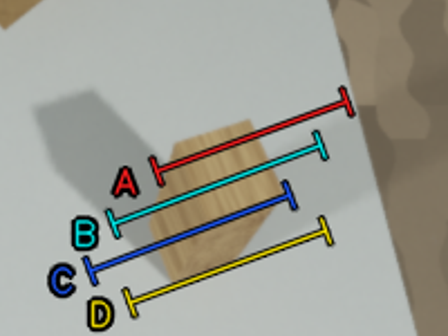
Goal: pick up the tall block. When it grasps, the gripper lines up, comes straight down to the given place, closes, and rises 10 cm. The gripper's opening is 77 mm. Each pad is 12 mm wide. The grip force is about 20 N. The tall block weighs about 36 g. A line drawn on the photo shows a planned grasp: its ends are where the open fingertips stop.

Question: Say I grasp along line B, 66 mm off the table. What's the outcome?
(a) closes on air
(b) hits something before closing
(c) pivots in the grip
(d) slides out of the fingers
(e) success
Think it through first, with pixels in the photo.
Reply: Open fingertips: (113, 223) and (320, 145)
Way in: clear.
The fingers overlap it by 18 mm from their tips.
Width at the pads: 26 mm
Once gripped, the pads press on it head-on.
Weight: about 36 g
Center of mass: (206, 211), 2 mm horizontally from the middle of where it's gripped
The pads can hold that.
Answer: e
